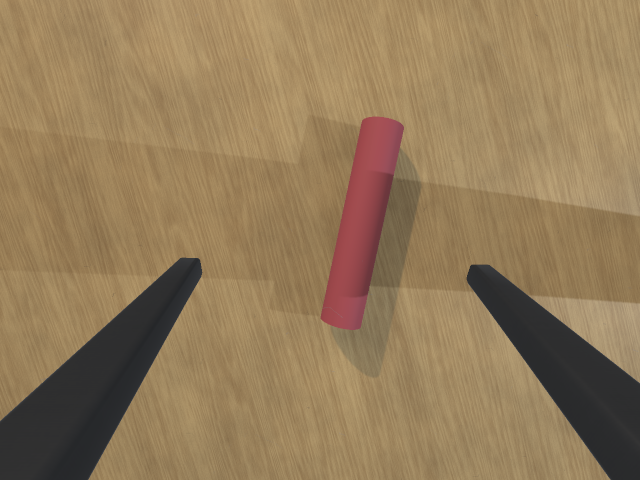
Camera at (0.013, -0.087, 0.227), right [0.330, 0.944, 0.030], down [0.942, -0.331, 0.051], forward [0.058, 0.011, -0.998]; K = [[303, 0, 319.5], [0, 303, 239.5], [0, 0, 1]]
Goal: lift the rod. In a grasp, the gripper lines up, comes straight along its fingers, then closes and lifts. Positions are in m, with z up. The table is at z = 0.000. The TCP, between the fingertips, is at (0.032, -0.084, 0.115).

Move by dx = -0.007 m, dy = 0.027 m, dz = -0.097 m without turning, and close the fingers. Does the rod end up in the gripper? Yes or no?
Yes

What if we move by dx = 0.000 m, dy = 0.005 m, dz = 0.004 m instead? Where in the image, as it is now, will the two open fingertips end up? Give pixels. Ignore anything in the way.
(209, 263) and (485, 269)

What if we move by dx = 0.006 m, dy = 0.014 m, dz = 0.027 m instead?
(221, 281) and (566, 288)

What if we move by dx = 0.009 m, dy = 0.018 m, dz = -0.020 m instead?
(263, 265) and (488, 270)

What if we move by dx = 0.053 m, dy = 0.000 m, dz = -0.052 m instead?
(269, 343) and (448, 345)
